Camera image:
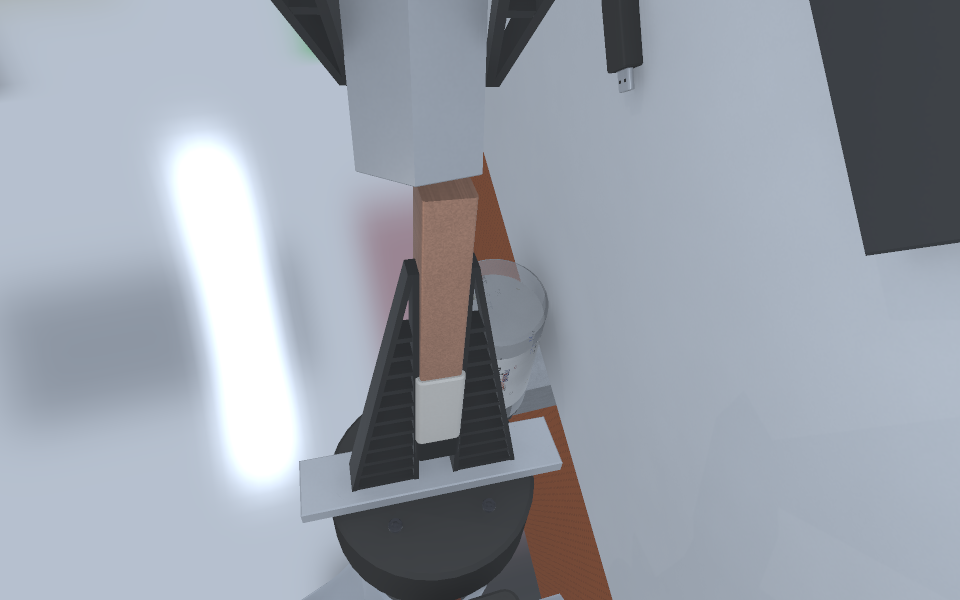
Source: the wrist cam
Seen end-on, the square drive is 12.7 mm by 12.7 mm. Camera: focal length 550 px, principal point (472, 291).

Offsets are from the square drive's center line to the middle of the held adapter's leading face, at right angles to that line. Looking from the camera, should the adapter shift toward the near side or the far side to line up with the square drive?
Far side
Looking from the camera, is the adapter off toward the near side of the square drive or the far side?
Near side
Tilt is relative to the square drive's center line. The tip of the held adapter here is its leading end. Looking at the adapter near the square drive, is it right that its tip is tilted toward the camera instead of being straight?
Yes
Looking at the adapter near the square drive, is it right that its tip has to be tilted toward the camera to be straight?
No
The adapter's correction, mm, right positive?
5.1 mm
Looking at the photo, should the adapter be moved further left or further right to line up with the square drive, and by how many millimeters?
Further right, 5.1 mm
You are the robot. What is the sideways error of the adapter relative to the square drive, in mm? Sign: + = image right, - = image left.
-5.1 mm
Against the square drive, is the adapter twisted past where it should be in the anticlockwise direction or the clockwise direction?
clockwise
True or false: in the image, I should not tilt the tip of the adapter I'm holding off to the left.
False
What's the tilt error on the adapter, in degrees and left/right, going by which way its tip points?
3° right
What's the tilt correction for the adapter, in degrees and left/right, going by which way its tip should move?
3° left
